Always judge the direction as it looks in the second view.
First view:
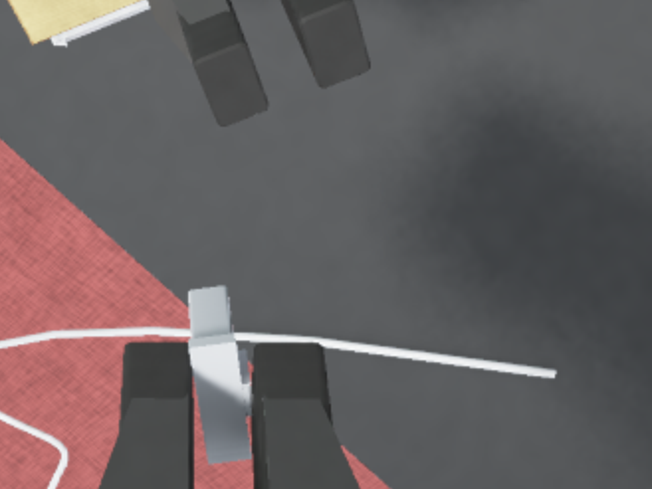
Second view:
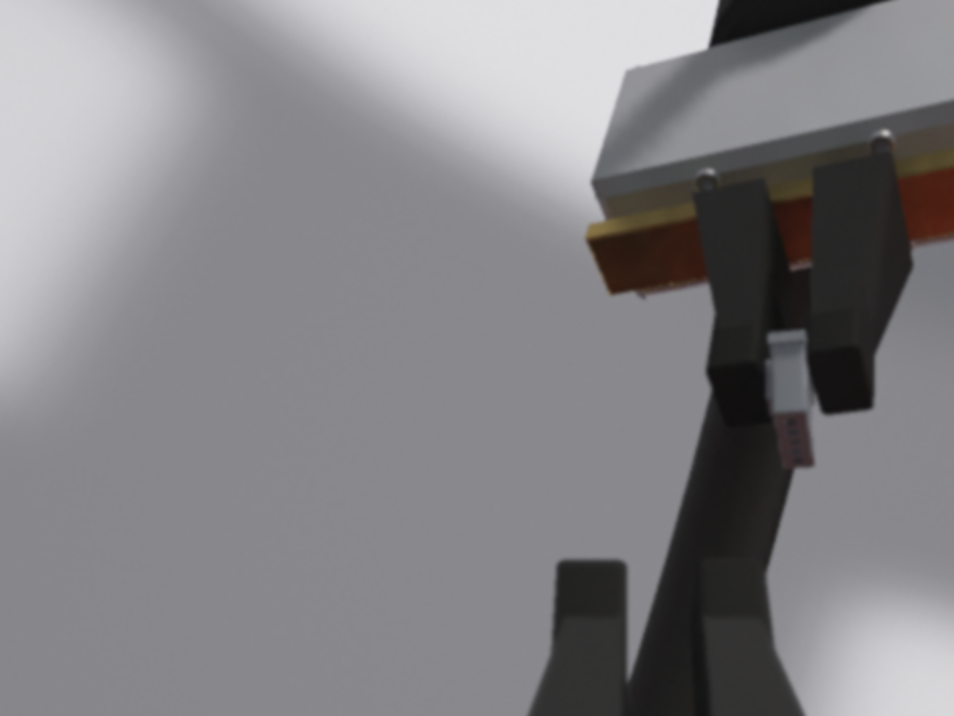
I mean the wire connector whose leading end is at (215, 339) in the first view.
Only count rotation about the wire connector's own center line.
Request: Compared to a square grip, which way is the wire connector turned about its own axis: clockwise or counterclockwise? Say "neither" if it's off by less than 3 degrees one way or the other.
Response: Clockwise

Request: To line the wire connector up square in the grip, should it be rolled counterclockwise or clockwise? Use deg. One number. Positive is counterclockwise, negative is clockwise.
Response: 8.0

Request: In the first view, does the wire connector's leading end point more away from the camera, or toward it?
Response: Away
